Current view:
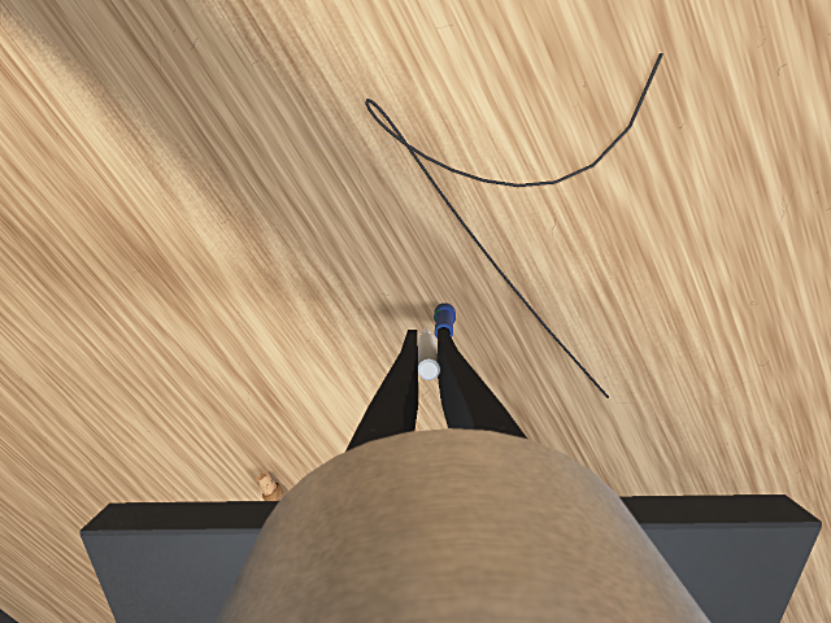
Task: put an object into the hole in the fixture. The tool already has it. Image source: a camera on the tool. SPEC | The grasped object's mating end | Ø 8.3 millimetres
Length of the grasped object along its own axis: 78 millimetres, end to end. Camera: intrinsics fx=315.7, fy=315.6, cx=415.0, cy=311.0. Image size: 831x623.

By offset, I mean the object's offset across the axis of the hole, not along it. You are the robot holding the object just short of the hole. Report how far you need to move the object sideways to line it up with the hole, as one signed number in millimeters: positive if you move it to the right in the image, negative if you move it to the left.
+12.1 mm

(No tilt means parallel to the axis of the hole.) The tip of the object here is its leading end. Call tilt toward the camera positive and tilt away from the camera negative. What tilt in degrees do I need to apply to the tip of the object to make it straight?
+11°

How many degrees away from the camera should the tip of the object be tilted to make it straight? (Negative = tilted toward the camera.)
-11°

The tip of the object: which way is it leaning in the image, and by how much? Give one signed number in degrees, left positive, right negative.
4°

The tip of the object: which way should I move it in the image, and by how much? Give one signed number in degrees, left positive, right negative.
-4°

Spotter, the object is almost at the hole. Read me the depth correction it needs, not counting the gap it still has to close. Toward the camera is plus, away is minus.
-7.2 mm
